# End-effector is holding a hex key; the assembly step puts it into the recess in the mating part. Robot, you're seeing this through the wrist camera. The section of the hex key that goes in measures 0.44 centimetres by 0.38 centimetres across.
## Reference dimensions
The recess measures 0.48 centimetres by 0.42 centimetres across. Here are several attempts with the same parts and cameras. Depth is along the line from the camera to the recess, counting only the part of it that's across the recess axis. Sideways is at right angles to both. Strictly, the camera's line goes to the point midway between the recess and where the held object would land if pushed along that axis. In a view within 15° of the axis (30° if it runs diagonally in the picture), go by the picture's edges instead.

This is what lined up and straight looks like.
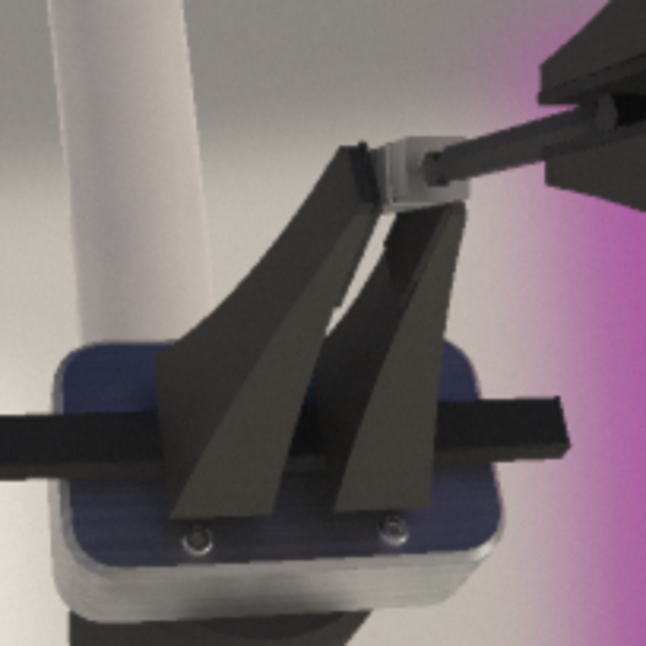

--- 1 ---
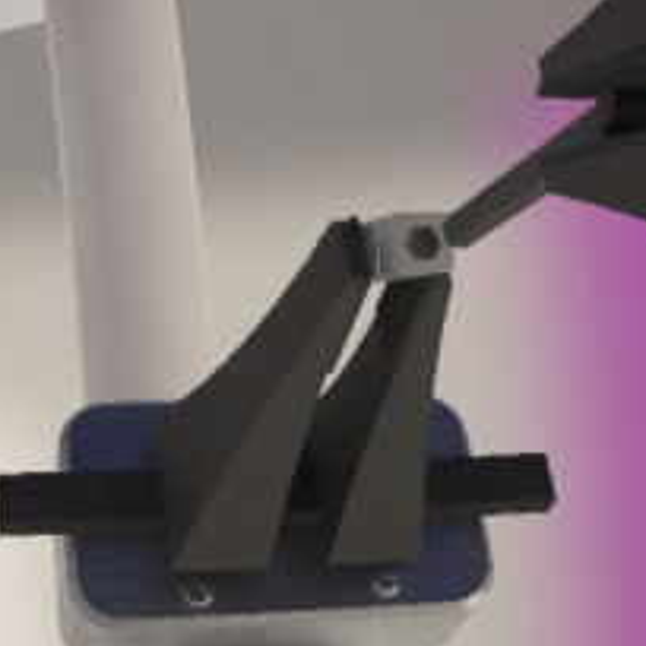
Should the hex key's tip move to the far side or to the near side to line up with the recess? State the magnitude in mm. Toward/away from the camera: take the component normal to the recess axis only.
1.8 mm to the far side
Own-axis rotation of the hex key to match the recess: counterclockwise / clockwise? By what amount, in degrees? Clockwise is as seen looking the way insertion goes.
11 degrees counterclockwise
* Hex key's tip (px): (457, 232)
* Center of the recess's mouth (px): (423, 242)
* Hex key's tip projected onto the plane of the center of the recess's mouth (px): (410, 242)
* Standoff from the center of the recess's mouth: 17.1 mm

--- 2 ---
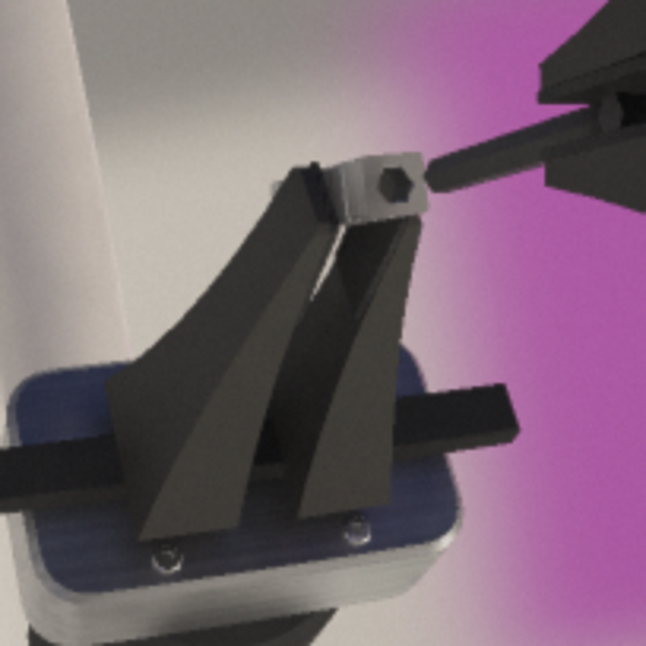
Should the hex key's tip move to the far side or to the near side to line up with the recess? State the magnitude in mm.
1.6 mm to the near side
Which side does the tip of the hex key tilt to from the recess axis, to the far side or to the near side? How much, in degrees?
1 degree to the far side
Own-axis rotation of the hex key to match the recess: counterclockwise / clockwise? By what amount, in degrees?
5 degrees counterclockwise
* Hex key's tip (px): (438, 176)
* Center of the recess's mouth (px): (395, 184)
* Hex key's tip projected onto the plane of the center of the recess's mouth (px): (407, 183)
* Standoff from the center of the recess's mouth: 9.4 mm

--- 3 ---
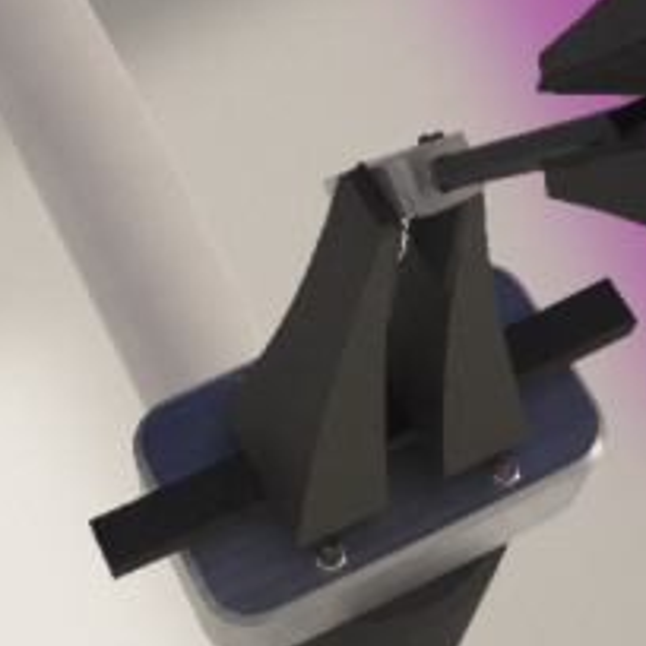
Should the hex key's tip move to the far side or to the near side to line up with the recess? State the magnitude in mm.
0.1 mm to the near side
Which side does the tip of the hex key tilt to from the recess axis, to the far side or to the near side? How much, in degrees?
0 degrees
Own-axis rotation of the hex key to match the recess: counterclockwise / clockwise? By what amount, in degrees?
0 degrees
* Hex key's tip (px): (453, 170)
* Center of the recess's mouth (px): (446, 172)
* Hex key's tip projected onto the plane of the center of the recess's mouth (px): (446, 172)
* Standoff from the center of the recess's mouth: 2.2 mm

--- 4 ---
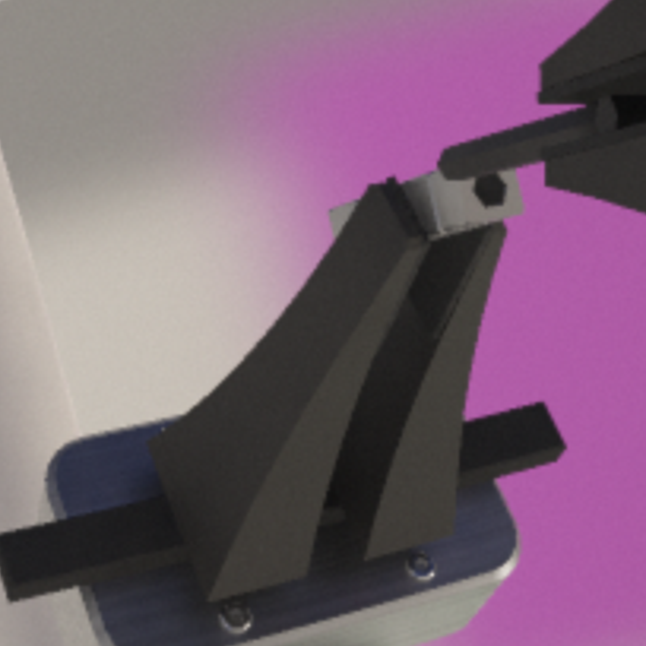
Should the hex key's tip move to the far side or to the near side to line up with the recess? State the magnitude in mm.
4.2 mm to the far side
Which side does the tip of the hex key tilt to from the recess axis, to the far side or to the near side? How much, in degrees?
10 degrees to the far side
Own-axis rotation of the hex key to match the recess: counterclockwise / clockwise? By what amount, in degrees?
8 degrees counterclockwise
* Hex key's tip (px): (453, 164)
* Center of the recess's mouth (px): (490, 187)
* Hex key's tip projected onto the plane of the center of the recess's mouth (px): (451, 165)
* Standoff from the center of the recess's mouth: 0.5 mm

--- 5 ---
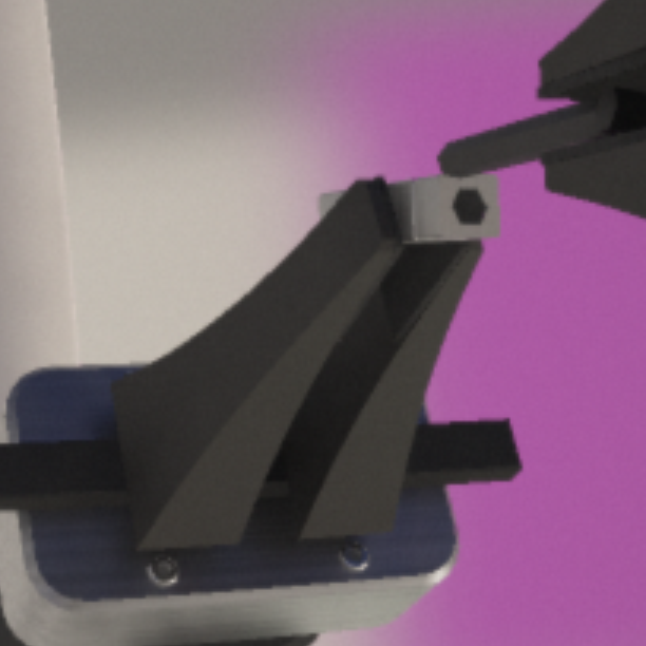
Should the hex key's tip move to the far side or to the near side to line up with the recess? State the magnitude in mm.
2.8 mm to the far side
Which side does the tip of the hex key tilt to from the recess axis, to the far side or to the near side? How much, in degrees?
8 degrees to the far side
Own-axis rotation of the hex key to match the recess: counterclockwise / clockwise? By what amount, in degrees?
11 degrees counterclockwise
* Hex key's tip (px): (452, 160)
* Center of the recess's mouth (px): (470, 206)
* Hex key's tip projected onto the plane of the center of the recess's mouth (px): (442, 162)
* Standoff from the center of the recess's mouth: 2.6 mm

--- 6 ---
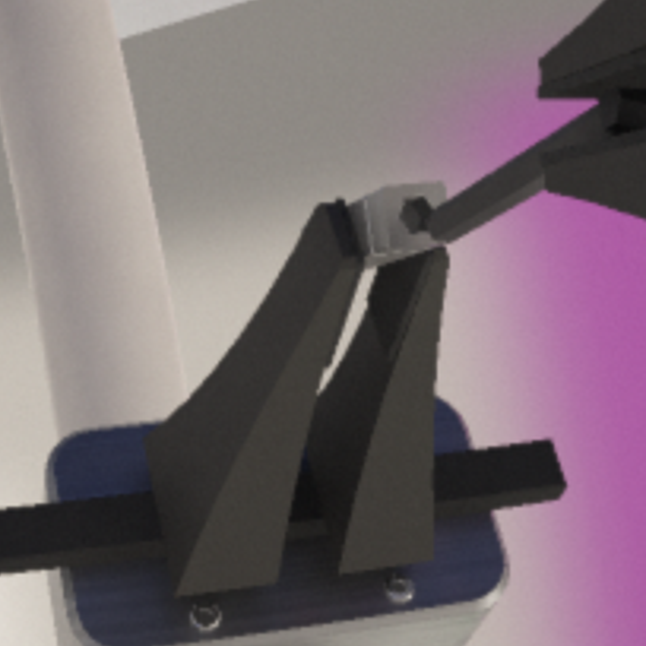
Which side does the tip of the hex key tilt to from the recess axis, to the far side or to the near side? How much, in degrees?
3 degrees to the near side
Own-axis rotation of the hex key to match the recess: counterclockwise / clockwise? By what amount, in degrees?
15 degrees counterclockwise
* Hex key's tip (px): (441, 226)
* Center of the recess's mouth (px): (418, 214)
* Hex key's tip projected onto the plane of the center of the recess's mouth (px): (419, 234)
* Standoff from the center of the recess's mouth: 7.3 mm
